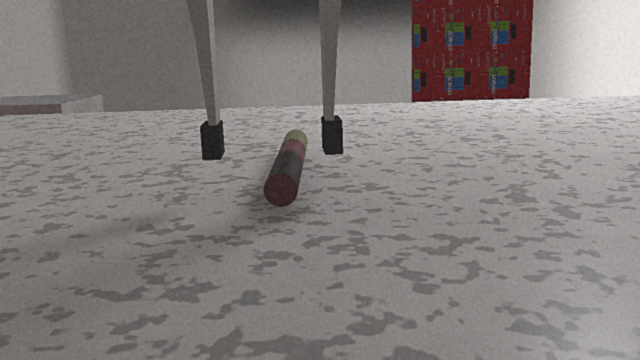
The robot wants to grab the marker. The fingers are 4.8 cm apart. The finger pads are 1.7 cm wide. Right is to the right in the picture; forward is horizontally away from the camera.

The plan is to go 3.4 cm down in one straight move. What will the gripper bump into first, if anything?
The table
